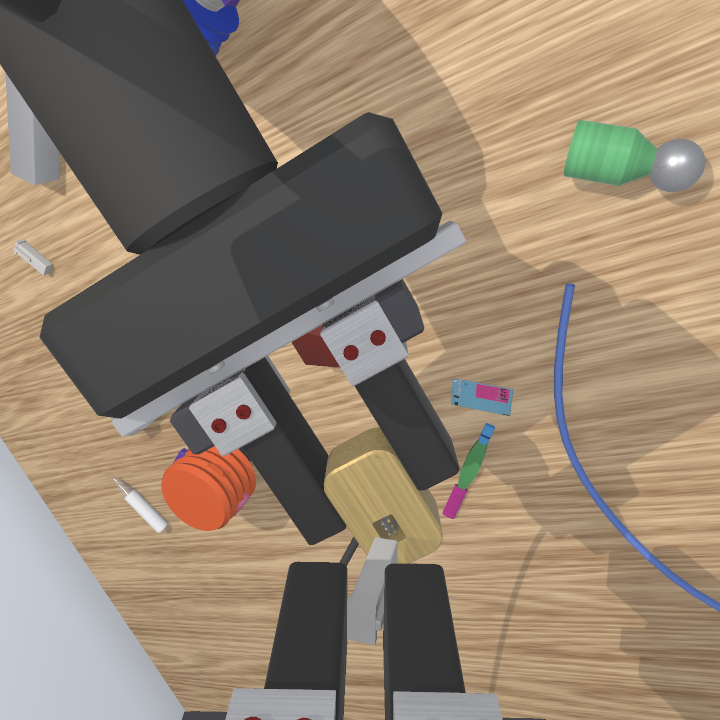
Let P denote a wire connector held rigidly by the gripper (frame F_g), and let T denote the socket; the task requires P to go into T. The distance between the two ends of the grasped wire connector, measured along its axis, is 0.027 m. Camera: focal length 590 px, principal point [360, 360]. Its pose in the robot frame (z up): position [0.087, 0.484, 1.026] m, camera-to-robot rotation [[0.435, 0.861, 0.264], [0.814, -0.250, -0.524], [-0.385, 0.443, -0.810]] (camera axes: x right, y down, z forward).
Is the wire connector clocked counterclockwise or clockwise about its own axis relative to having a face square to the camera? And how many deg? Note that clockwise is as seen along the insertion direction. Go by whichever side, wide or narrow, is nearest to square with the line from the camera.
counterclockwise, 15°
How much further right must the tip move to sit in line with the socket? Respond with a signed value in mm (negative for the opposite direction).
1.2
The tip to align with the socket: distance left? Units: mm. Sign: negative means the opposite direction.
-1.2
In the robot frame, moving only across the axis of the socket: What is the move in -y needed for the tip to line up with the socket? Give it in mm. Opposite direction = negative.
-0.8
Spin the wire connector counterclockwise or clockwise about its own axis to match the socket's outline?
counterclockwise
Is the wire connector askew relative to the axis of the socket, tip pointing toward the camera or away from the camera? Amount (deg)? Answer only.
away, 1°
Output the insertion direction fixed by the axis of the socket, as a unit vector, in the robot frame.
[0.00, -0.41, -0.91]
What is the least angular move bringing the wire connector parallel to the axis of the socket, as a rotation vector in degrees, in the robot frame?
[-12, 6, -2]
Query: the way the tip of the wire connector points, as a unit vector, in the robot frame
[0.11, -0.21, -0.97]
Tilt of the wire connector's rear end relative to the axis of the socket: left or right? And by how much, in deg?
left, 13°
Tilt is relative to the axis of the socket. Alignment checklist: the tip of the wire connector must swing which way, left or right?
left
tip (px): [385, 552]
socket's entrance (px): [389, 530]
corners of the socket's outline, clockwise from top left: [371, 523], [391, 513], [407, 537], [387, 547]
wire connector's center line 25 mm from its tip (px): [363, 616]
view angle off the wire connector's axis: 37°
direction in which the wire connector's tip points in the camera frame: [0.25, -0.29, 0.92]
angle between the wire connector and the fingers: 14°
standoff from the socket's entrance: 11.1 mm
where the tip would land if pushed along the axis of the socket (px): [385, 529]
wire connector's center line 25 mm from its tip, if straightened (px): [388, 619]
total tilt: 13°
